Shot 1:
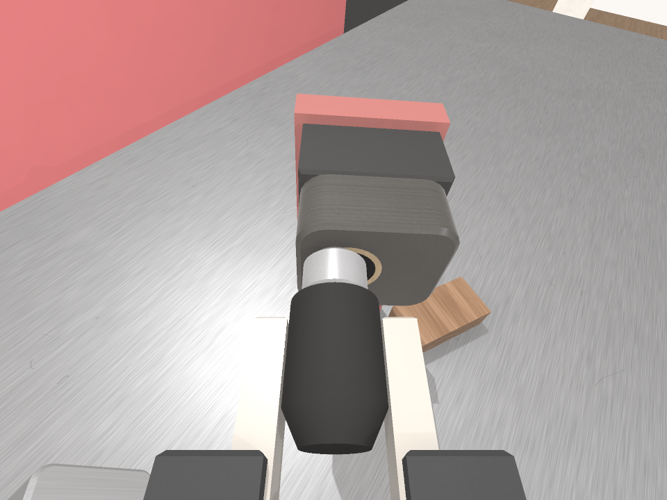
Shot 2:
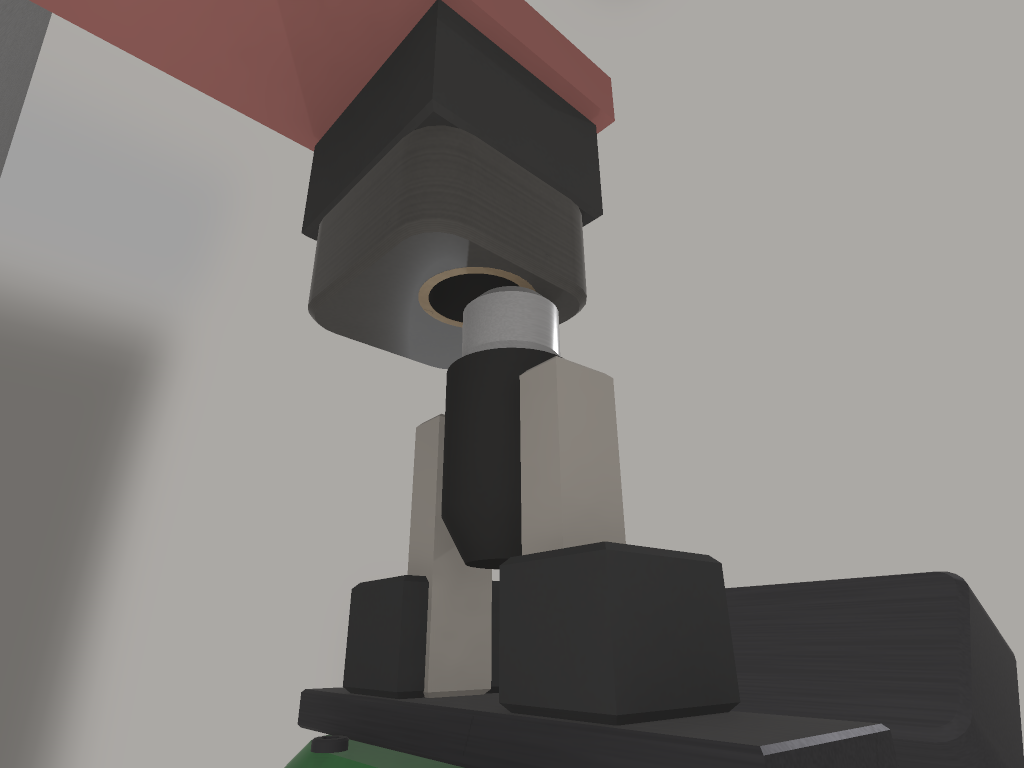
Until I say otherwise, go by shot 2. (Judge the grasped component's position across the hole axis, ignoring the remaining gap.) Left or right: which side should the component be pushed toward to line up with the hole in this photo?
left
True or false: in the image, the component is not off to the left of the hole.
True
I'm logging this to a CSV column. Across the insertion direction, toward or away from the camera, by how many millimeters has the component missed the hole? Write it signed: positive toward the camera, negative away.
-0.8
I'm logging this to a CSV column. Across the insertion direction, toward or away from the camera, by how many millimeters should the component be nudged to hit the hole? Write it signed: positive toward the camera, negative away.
0.8
